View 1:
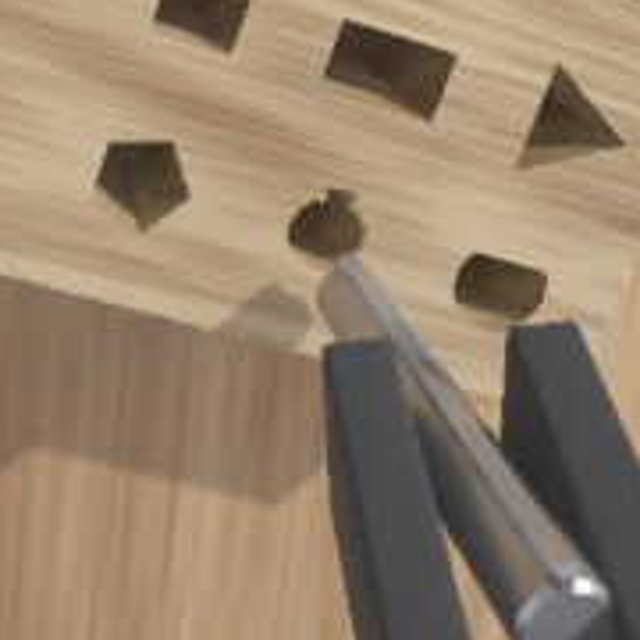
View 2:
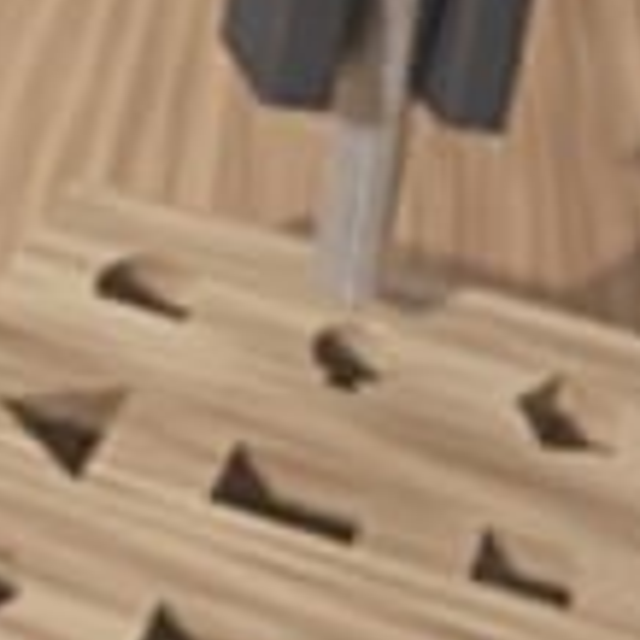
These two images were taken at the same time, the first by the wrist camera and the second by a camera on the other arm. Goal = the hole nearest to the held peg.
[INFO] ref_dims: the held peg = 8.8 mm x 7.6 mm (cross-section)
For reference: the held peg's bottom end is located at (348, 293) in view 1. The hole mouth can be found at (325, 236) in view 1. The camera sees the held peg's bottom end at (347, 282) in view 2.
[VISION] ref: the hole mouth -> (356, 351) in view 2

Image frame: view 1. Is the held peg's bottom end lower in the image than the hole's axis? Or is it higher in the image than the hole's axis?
Lower

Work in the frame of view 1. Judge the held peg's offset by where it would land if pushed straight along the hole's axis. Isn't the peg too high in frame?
No

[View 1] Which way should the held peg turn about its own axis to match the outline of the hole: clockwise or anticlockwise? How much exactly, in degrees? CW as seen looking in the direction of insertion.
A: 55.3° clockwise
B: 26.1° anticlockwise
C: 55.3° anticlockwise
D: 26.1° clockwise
D

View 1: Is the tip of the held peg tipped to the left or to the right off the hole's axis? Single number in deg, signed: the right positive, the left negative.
0.1
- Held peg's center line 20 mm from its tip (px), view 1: (414, 394)
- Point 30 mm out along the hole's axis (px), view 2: (395, 104)
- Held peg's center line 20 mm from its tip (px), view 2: (371, 118)
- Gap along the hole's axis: 5 mm
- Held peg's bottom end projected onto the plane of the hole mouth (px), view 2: (342, 320)
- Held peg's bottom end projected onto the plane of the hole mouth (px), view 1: (335, 272)

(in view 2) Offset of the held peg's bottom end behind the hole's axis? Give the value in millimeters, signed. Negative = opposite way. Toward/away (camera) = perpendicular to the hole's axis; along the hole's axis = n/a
4

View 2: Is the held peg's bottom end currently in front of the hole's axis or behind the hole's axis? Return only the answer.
Behind
